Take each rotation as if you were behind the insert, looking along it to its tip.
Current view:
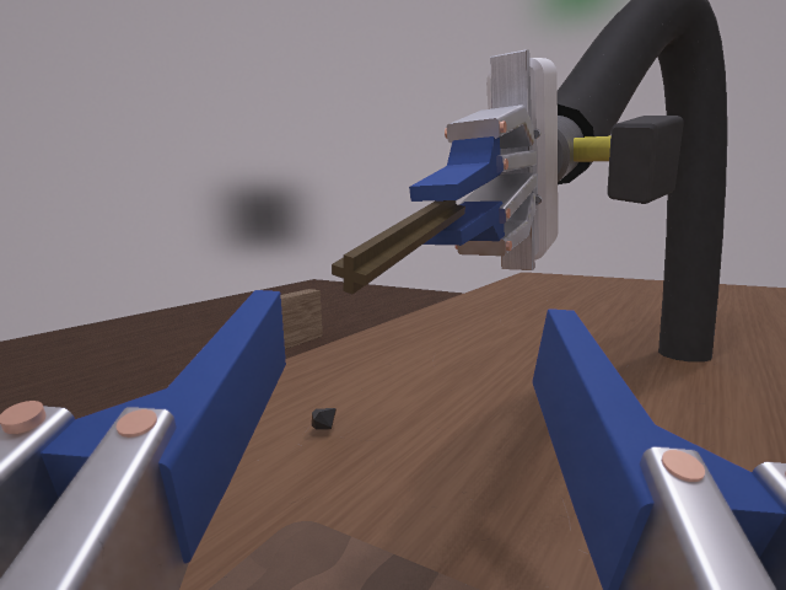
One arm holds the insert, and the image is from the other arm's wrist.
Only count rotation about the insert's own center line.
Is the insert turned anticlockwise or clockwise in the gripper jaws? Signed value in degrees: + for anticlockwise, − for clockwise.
14

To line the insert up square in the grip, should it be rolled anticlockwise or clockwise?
clockwise

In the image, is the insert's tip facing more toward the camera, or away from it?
toward
